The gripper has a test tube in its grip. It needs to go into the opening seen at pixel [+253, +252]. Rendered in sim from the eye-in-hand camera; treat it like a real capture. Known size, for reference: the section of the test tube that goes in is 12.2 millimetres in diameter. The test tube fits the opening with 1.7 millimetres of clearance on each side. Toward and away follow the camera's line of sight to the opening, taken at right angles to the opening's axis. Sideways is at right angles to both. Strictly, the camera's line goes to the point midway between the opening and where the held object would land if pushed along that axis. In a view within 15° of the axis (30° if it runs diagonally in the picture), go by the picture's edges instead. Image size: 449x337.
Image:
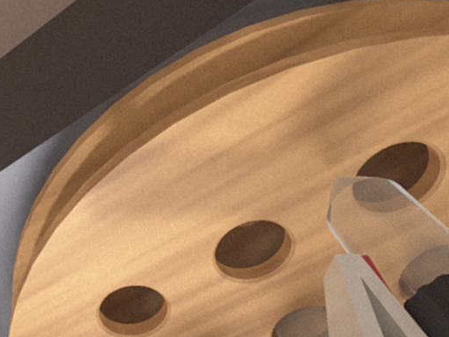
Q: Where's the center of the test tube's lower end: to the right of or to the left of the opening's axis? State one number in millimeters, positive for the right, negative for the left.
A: 19.9

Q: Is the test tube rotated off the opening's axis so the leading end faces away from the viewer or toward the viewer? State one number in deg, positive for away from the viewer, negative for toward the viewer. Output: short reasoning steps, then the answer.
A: If it were straight, the test tube would be seen about 41° from end-on
It's seen about 34° from end-on
Its back end leans 41 - 34 = 7° toward the viewer, so its leading end points away from the viewer
Final answer: 7

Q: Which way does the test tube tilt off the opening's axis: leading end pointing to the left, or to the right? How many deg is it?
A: 0°

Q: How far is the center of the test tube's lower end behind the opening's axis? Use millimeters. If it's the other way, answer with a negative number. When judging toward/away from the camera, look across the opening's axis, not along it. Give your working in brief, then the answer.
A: Leading end at [340, 183], opening at [253, 252]
Gap along the axis ≈ 4.4 mm
Pushed straight in, it lands at [329, 170]
Its miss has a component of 35.2 px toward the viewer
Scale that way ≈ 3.95 px/mm
Offset = 35.2 / 3.95 = 8.9 mm
Final answer: -8.9

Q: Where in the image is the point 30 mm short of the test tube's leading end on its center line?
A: [428, 279]

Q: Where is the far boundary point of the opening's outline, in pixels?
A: [270, 275]

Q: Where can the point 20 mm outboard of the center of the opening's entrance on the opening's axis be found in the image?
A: [289, 321]

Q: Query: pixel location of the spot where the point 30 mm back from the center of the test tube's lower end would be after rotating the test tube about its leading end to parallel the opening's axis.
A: [438, 295]
